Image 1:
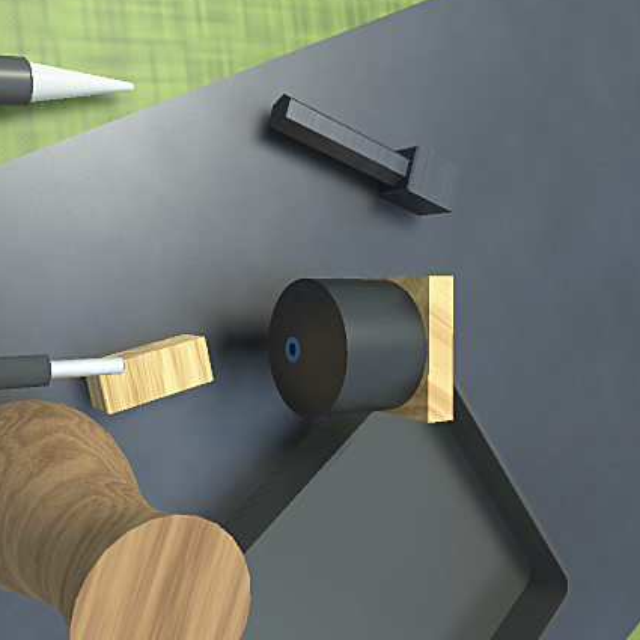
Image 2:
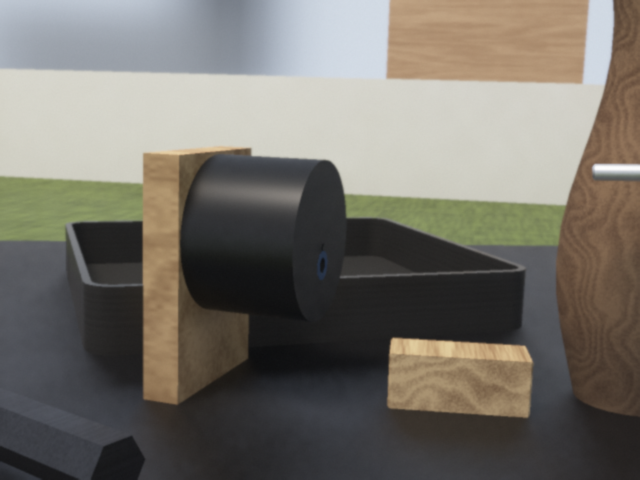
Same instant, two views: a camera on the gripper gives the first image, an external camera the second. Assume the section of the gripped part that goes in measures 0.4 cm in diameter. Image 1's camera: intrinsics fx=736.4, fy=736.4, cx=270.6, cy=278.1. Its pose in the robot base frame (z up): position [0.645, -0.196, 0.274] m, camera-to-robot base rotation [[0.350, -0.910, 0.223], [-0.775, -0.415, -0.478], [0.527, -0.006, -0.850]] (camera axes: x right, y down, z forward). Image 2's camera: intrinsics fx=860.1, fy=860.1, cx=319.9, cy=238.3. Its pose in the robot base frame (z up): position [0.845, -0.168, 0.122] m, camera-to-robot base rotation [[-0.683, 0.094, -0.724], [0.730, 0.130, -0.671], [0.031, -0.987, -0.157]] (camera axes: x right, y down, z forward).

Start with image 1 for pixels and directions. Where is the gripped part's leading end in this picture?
(122, 365)

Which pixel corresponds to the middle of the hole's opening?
(292, 349)

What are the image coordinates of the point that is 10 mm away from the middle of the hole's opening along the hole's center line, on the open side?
(265, 350)

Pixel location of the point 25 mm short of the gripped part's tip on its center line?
(14, 372)

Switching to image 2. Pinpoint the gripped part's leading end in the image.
(592, 172)

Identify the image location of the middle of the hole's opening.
(322, 265)

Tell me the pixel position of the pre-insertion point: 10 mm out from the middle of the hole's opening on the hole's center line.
(358, 268)

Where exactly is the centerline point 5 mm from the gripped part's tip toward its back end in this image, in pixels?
(614, 172)

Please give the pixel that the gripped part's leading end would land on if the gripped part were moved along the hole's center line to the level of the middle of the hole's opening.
(324, 157)

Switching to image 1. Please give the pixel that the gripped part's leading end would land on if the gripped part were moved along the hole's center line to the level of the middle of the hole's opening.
(348, 353)

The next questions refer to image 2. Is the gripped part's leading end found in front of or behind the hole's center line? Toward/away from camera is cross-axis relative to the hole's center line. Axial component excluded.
In front

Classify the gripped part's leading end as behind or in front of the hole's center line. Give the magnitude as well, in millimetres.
In front, 5.0 mm

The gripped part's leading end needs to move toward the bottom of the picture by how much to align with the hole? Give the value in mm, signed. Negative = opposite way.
28.4

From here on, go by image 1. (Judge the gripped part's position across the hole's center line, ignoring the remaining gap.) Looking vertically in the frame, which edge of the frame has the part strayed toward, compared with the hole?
The bottom edge

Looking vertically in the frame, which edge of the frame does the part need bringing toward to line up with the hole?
The top edge
